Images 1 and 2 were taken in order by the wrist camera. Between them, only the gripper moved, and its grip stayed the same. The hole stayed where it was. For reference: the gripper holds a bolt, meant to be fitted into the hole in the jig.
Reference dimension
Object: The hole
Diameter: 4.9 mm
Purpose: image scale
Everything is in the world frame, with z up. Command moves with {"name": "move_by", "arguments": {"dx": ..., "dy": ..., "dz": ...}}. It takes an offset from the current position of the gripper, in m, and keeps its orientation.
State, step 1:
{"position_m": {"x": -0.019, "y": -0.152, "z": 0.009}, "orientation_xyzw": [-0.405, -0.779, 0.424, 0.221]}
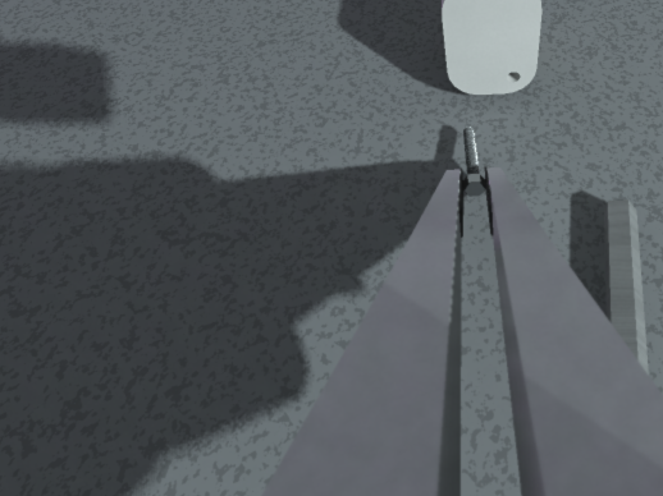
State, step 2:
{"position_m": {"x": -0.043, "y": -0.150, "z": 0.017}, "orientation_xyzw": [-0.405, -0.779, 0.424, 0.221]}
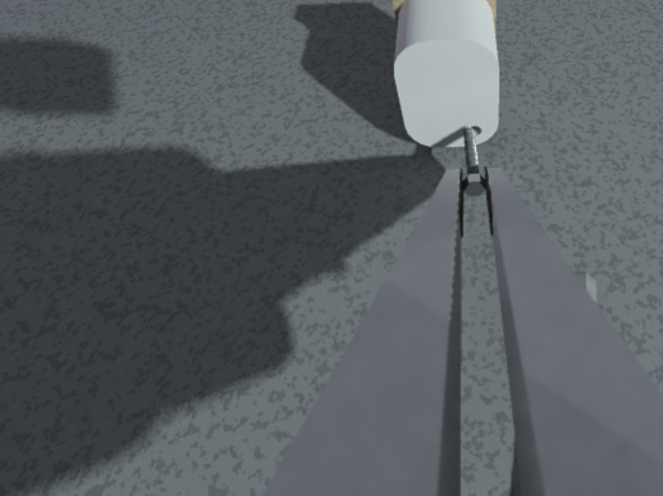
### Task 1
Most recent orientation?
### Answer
[-0.405, -0.779, 0.424, 0.221]
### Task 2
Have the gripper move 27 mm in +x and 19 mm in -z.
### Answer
{"name": "move_by", "arguments": {"dx": 0.027, "dy": 0.000, "dz": -0.019}}
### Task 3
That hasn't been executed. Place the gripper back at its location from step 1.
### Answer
{"name": "move_by", "arguments": {"dx": 0.024, "dy": -0.002, "dz": -0.008}}
